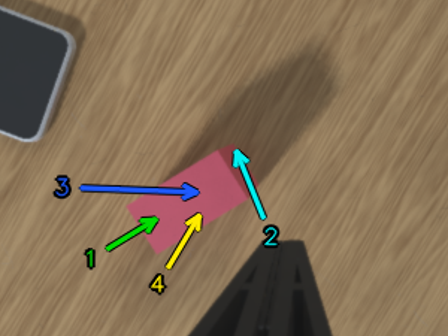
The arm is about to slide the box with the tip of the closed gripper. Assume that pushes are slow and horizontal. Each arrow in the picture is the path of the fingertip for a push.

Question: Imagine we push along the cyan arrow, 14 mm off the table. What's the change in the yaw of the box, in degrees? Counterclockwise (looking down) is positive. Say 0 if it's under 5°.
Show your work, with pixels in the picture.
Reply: The push goes from [263, 217] to [236, 152].
In the picture, it goes mostly up.
The center of mass is at [197, 194]. Projected to the push's height, it's at [202, 191].
The push's line passes right of the center of mass.
Pushing up, right of the center of mass, turns it counterclockwise.
Answer: 46
